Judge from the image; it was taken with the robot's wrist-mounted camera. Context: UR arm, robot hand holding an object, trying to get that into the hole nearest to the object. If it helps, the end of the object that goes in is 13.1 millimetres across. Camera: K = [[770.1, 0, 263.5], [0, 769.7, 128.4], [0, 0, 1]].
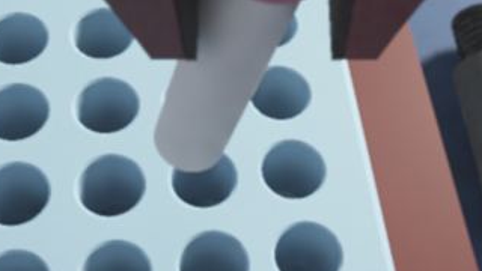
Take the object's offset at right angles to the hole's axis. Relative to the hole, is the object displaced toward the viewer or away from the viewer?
Toward the viewer

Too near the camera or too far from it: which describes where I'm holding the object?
Too near the camera.

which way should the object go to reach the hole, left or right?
right

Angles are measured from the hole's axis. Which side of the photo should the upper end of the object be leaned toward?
The left.

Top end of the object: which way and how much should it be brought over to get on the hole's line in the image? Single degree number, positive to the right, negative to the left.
-10°

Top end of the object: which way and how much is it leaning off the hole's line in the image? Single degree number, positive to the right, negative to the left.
10°
